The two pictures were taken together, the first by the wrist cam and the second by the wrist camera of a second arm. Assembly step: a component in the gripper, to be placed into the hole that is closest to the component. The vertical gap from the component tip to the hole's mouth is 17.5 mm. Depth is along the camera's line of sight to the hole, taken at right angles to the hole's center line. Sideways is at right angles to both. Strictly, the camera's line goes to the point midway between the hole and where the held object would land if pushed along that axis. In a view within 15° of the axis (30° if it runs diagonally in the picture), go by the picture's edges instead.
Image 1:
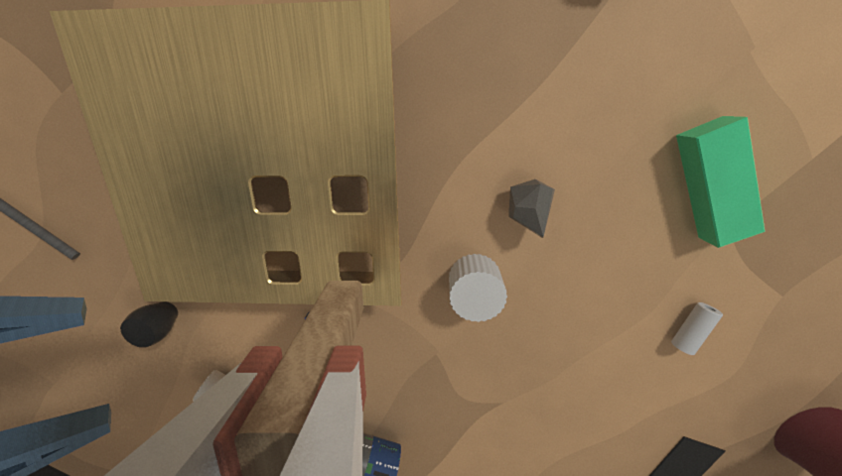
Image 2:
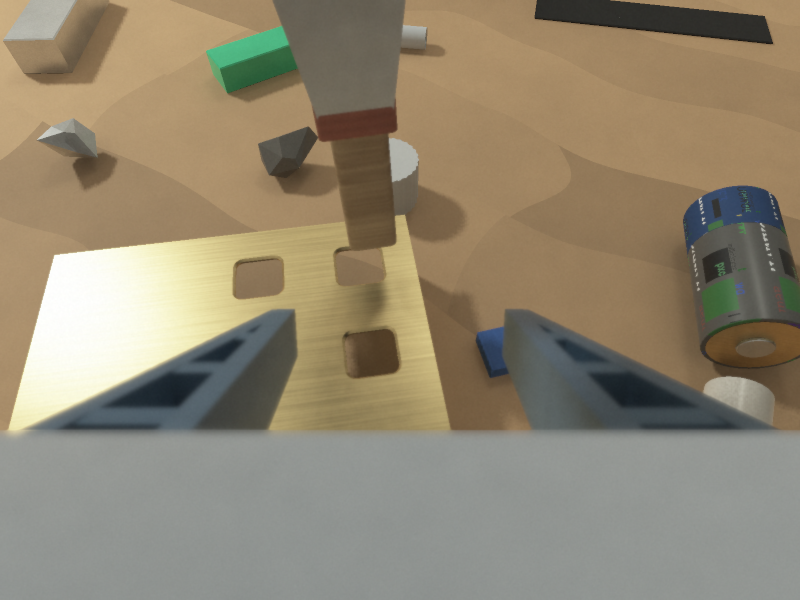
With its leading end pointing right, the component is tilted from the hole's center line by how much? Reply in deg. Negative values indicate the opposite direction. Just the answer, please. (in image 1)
-1
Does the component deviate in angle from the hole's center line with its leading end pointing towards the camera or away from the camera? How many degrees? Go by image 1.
away, 3°
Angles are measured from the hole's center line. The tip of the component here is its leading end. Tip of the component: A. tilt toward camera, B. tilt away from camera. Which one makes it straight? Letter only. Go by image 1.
A
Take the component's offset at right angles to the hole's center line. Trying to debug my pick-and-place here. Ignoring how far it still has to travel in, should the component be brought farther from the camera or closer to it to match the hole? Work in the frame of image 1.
Closer
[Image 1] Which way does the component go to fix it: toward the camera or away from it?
Toward the camera, 4.7 mm.
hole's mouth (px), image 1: (355, 268)
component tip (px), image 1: (345, 296)
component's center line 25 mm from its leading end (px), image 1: (330, 329)
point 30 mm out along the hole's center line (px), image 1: (337, 302)
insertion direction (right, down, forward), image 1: [0.06, -0.35, 0.93]
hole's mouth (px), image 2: (359, 264)
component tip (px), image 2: (371, 231)
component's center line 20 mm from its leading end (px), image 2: (365, 184)
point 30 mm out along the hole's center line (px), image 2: (352, 204)
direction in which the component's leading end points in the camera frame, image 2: [0.05, 0.59, 0.80]
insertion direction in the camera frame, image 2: [0.00, 0.56, 0.83]
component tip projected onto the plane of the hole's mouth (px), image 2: (373, 264)
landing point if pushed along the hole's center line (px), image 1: (354, 278)
